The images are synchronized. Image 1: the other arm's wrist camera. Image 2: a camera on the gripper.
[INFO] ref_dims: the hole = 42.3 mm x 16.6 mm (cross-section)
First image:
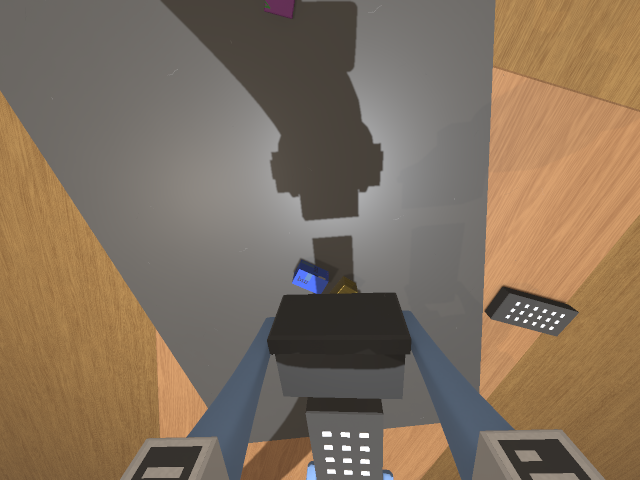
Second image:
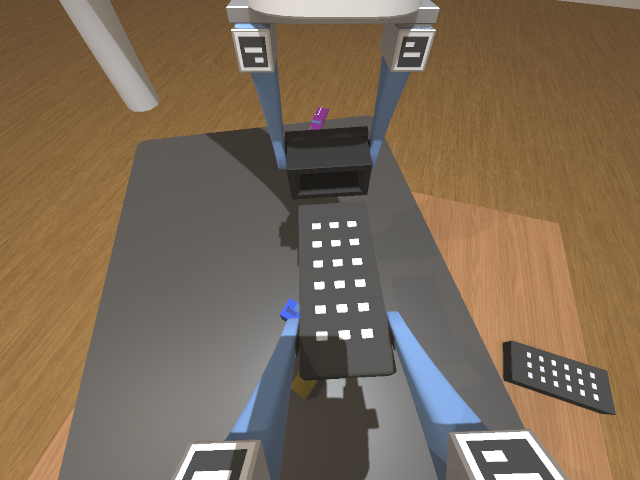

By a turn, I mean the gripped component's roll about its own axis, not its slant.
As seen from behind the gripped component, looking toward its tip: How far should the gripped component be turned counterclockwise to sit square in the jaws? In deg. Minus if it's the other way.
3.3
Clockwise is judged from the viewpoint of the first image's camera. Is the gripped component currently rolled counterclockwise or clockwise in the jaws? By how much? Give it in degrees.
Counterclockwise, 3.3°
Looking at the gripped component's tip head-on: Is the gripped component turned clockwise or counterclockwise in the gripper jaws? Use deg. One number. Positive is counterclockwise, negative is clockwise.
3.3
